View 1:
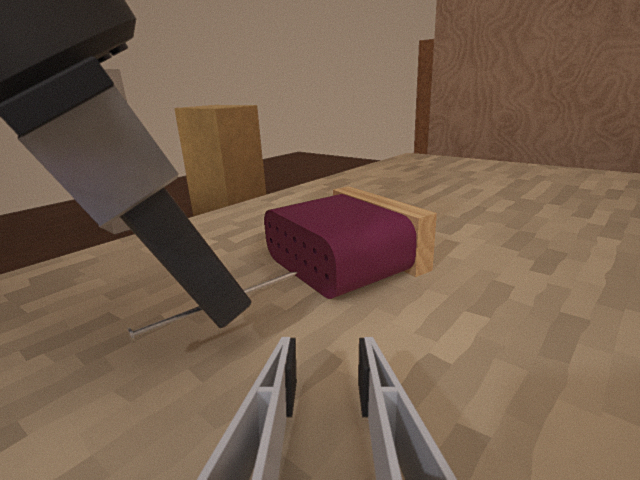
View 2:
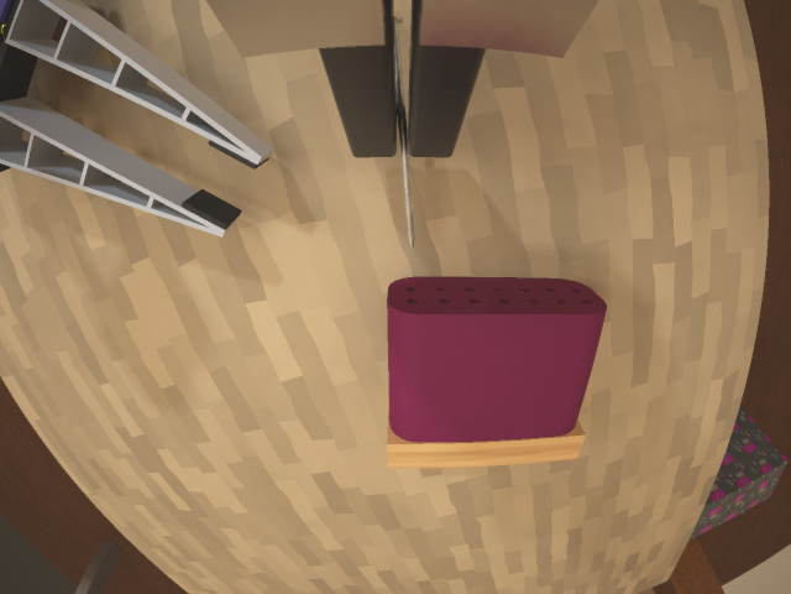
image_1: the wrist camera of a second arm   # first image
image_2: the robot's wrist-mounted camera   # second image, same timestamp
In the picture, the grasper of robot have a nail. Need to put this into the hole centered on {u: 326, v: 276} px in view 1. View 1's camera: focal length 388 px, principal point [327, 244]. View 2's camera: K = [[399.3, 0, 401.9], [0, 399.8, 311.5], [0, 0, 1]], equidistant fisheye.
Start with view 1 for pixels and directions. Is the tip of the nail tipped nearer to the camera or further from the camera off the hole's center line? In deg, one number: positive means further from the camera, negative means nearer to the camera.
+4
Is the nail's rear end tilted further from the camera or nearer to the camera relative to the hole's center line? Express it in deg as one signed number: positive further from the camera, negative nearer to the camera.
-4
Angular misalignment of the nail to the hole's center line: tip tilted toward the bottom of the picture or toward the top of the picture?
Up
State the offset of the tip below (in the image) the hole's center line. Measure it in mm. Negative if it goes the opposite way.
-7
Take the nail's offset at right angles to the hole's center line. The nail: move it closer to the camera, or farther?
Farther
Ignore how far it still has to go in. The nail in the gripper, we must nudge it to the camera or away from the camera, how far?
Away from the camera, 4 mm.
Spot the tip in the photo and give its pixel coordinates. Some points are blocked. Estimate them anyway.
[296, 272]
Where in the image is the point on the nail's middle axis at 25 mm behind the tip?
[250, 290]
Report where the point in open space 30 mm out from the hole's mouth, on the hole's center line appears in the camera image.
[274, 295]
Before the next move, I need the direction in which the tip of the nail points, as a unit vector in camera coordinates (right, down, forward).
[0.78, -0.27, 0.57]
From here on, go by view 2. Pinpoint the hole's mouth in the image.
[411, 289]
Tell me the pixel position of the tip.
[412, 249]
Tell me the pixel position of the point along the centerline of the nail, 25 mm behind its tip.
[406, 174]
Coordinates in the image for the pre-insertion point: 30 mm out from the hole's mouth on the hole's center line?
[412, 207]
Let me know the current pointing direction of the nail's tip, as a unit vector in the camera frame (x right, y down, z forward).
[0.08, 0.90, 0.42]
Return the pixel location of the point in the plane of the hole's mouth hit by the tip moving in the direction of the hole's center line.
[411, 297]
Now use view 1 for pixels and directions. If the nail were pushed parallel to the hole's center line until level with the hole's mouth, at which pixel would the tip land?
[326, 263]
